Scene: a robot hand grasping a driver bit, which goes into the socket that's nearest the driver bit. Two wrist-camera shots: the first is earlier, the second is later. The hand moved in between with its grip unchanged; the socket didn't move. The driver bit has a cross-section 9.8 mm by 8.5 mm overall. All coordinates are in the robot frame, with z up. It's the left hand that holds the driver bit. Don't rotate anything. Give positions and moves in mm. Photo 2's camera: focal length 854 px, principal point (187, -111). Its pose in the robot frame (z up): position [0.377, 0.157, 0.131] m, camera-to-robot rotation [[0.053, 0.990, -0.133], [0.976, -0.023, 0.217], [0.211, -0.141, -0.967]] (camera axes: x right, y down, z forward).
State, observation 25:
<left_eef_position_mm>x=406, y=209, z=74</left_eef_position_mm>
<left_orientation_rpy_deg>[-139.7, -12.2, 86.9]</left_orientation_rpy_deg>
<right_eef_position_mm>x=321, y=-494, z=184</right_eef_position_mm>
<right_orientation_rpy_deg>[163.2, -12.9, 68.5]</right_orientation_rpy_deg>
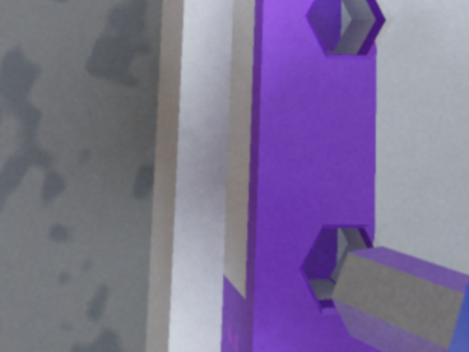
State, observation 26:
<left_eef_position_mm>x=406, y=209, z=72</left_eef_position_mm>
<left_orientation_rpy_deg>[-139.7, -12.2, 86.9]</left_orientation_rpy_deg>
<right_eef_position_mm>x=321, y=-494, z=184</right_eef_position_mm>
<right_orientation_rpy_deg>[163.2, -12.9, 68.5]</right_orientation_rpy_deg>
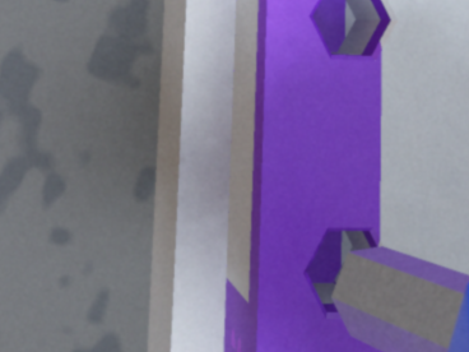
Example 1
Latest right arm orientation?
[163.2, -12.9, 68.5]
